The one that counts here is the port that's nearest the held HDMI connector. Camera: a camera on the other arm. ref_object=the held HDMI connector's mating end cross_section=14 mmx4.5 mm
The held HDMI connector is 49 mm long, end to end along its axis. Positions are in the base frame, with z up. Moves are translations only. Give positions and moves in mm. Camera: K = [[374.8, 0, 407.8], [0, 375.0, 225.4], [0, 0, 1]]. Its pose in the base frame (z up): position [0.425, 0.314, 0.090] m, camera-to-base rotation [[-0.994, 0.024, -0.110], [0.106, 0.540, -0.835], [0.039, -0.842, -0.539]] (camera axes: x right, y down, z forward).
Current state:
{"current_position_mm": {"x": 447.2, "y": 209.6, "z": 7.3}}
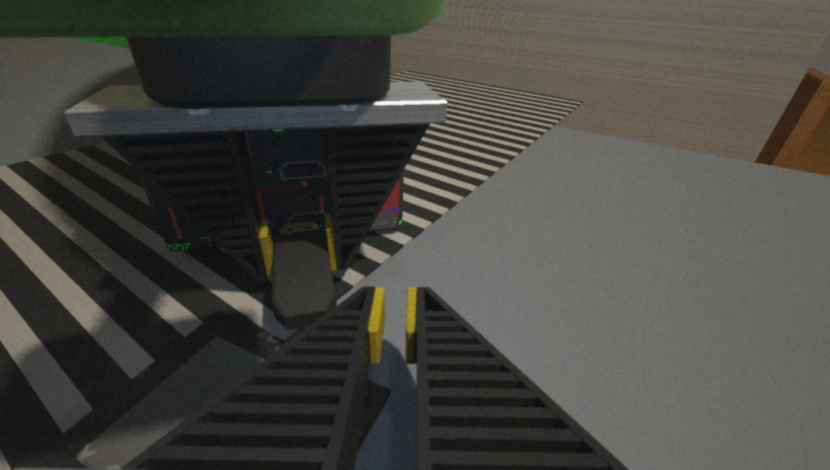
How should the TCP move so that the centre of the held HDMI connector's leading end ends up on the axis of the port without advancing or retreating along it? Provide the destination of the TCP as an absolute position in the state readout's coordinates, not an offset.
{"x": 443.5, "y": 209.1, "z": 7.5}
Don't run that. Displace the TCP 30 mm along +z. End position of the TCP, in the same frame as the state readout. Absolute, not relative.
{"x": 447.2, "y": 209.6, "z": 37.3}
